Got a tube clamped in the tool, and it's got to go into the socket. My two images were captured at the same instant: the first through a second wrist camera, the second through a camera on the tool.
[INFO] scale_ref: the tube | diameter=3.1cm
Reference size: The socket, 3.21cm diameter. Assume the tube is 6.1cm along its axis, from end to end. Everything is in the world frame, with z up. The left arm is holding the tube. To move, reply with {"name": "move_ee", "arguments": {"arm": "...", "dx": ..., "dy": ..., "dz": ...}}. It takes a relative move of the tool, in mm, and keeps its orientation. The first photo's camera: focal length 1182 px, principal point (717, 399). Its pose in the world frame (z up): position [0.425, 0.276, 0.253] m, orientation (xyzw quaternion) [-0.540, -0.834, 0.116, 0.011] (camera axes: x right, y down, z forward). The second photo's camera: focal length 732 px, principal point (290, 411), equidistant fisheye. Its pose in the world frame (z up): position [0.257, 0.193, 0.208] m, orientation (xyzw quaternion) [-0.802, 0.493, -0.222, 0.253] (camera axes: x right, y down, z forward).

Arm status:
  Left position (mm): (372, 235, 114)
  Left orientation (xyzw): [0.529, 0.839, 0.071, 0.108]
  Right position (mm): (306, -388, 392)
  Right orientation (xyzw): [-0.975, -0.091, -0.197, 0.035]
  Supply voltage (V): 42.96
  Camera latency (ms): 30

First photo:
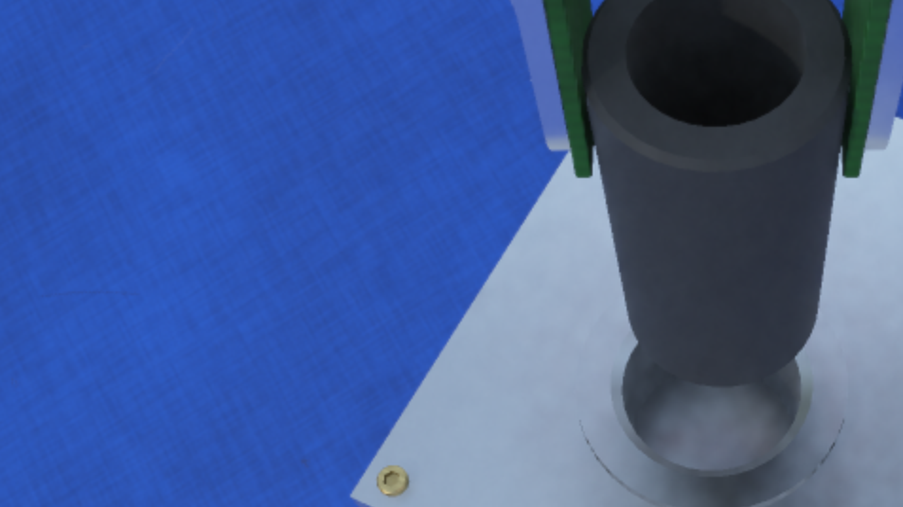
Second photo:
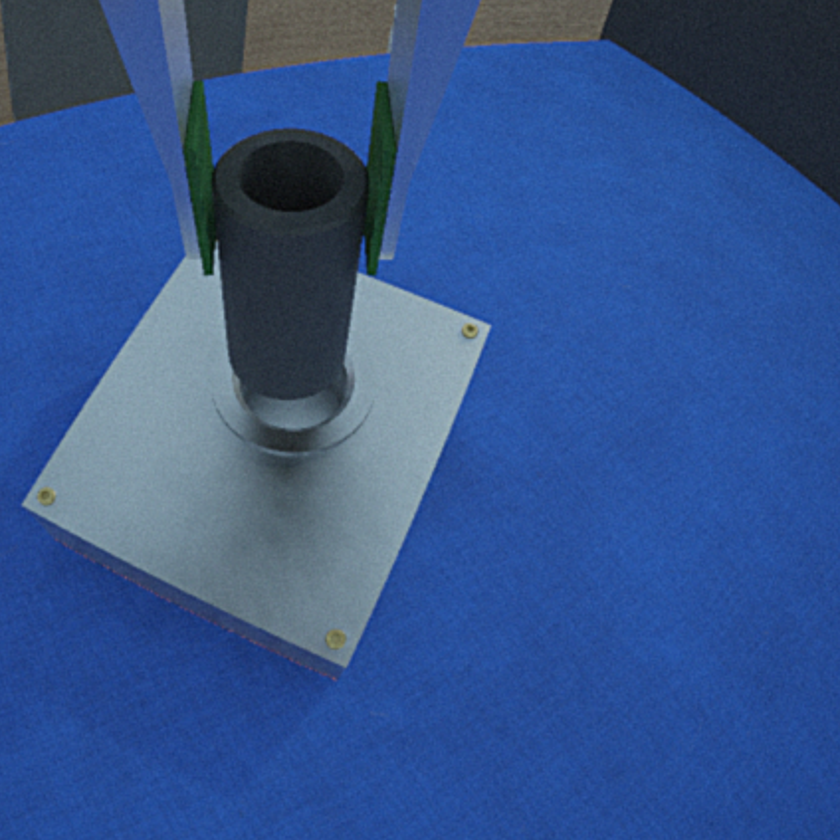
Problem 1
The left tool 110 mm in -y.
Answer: {"name": "move_ee", "arguments": {"arm": "left", "dx": 0, "dy": -110, "dz": 0}}

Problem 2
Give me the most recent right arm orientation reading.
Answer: [-0.975, -0.091, -0.197, 0.035]
